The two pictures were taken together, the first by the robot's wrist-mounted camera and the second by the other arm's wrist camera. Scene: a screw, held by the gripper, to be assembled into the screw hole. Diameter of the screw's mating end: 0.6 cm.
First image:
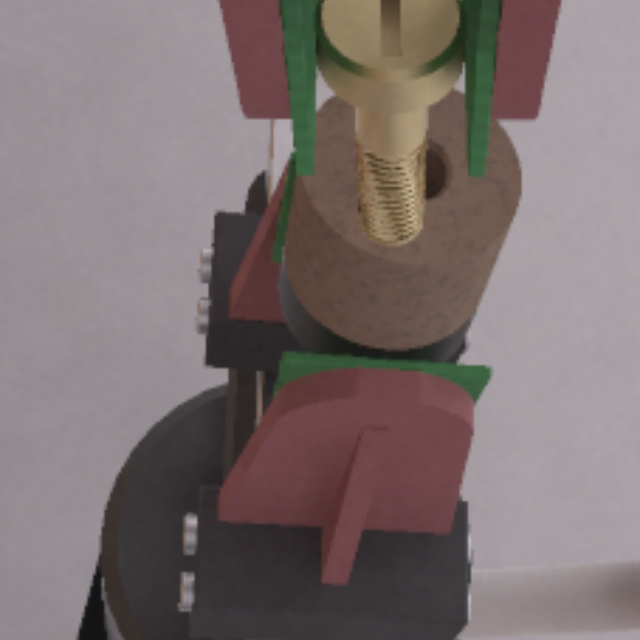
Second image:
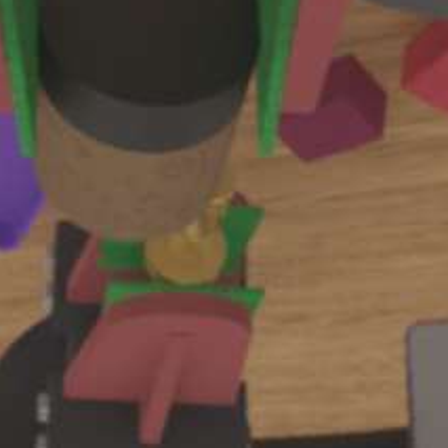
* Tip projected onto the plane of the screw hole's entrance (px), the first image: (378, 264)
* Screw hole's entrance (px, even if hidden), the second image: (128, 159)

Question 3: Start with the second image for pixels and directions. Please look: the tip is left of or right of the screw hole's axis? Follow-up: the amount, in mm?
10.5 mm right

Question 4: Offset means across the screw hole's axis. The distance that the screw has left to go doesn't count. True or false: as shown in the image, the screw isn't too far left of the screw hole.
True

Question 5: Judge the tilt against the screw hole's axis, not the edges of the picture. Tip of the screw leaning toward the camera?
Yes

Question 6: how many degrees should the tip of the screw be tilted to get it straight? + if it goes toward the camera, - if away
-9°
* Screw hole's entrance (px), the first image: (412, 167)
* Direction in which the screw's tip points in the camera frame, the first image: [-0.03, 0.42, 0.91]
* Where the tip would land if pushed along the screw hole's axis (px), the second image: (224, 142)

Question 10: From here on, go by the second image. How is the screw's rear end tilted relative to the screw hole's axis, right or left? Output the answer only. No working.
Left

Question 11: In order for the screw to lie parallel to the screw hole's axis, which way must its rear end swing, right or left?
Right
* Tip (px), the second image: (213, 179)
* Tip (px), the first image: (391, 219)
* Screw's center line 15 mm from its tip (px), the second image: (195, 226)

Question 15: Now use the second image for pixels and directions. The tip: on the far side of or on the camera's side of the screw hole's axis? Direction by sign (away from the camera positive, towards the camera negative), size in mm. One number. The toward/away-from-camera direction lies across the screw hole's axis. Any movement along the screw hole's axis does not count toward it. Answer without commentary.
+5.4

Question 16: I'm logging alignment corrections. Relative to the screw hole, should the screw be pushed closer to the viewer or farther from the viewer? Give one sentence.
It should be pushed closer to the viewer.
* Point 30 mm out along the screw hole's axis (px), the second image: (107, 284)
